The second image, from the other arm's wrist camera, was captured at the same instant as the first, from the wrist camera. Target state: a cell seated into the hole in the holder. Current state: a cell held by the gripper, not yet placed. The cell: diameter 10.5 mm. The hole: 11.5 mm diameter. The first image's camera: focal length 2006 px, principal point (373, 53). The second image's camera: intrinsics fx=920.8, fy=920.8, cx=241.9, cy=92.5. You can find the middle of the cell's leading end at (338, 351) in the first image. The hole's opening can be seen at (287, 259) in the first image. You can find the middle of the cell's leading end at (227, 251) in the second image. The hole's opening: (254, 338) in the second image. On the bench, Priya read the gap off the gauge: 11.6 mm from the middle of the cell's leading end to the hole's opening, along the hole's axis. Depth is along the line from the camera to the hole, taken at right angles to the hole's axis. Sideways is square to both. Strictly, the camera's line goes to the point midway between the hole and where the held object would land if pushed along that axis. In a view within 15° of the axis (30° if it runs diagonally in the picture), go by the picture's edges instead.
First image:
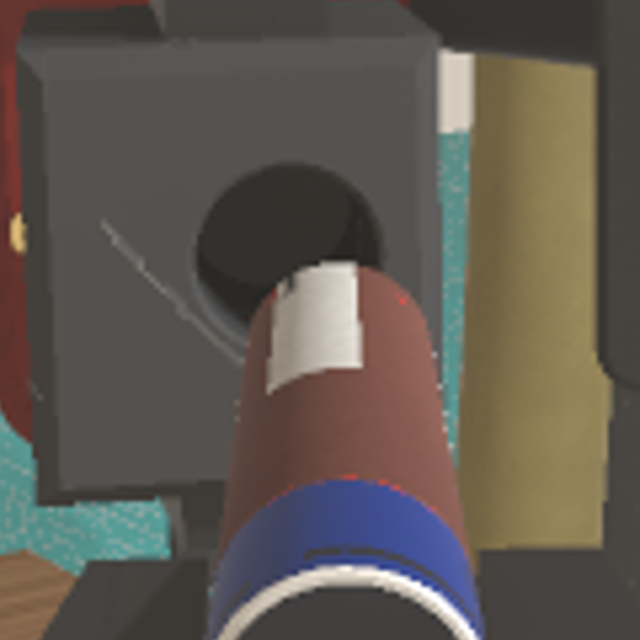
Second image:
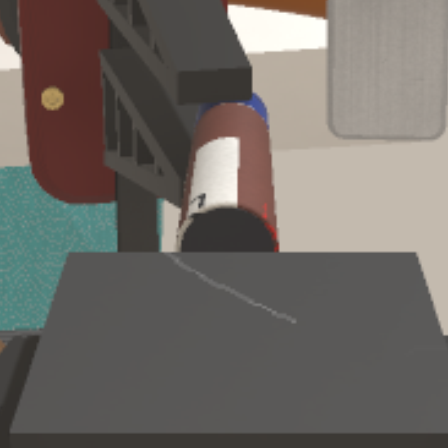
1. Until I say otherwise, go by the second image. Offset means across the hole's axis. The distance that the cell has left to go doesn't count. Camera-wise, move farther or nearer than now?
Farther
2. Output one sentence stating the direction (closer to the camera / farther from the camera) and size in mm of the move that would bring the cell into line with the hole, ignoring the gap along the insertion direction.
Move it 1.8 mm farther from the camera.
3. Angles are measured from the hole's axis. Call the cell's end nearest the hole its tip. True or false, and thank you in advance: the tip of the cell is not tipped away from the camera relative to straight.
True
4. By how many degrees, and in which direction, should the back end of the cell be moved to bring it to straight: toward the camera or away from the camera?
6°, toward the camera
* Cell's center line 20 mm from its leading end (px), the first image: (341, 474)
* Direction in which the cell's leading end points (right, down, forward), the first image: [-0.02, -0.14, 0.99]
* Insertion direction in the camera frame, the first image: [-0.13, -0.14, 0.98]
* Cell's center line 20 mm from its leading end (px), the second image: (230, 178)
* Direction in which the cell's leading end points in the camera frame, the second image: [0.00, 0.27, -0.96]
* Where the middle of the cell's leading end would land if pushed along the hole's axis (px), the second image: (225, 321)
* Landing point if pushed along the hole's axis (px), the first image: (317, 298)
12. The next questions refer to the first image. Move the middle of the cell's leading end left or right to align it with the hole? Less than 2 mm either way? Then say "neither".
neither
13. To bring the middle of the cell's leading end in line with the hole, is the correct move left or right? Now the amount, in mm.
0.8 mm left
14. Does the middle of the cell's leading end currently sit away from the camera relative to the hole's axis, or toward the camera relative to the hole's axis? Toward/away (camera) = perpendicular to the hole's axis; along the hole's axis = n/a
Away
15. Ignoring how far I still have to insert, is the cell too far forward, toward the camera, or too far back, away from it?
It's too far back.
